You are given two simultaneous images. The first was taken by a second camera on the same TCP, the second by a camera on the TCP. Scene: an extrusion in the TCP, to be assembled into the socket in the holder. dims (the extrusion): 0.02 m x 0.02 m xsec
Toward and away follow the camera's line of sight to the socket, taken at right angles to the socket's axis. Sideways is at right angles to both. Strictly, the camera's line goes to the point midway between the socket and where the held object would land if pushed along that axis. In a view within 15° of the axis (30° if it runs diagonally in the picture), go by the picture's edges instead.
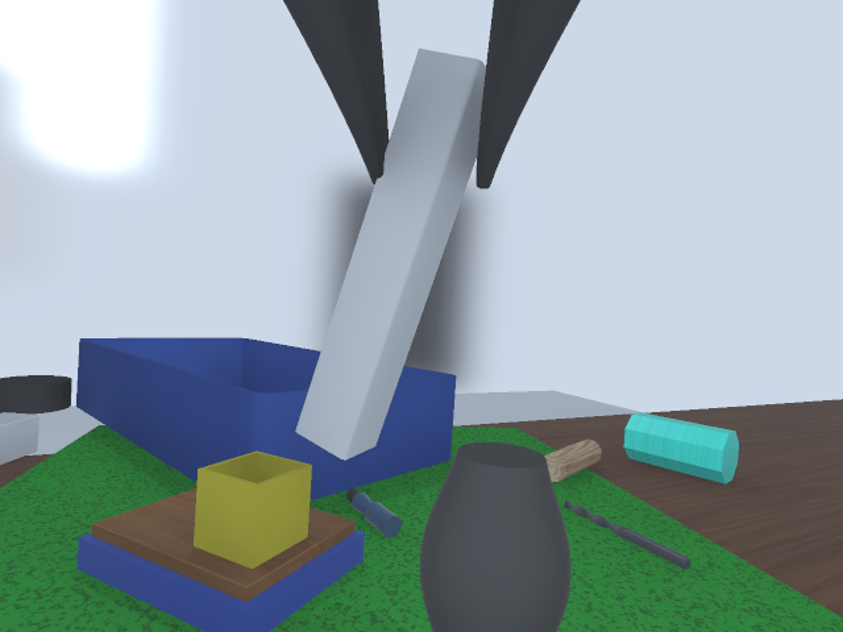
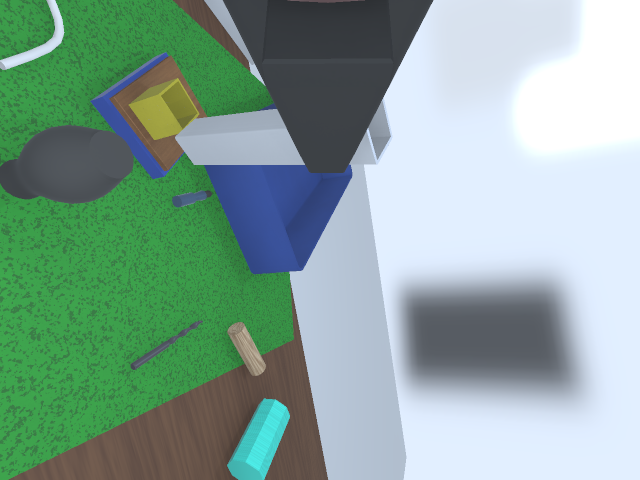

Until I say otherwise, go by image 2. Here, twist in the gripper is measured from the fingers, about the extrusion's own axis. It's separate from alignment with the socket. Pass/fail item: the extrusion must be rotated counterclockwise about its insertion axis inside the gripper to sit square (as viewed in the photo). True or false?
True
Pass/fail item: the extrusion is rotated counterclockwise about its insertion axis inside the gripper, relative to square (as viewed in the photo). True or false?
False
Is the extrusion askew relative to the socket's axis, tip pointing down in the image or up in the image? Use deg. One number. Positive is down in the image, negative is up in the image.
-5
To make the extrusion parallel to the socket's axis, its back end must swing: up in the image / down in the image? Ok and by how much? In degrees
5 degrees up
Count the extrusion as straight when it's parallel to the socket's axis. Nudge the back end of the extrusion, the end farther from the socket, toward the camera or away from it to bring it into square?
Away from it
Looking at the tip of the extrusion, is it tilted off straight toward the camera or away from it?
Away
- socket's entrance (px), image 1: (256, 466)
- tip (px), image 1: (336, 438)
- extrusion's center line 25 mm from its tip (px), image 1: (360, 367)
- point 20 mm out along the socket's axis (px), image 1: (260, 401)
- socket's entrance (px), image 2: (180, 105)
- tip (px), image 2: (195, 142)
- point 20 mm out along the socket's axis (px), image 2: (207, 96)
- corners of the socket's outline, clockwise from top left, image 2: (160, 95), (178, 80), (197, 113), (182, 129)
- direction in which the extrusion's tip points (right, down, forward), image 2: [-0.83, -0.12, 0.54]
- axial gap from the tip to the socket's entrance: 8 mm
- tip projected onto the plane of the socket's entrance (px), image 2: (185, 144)
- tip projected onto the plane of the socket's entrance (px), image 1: (335, 463)
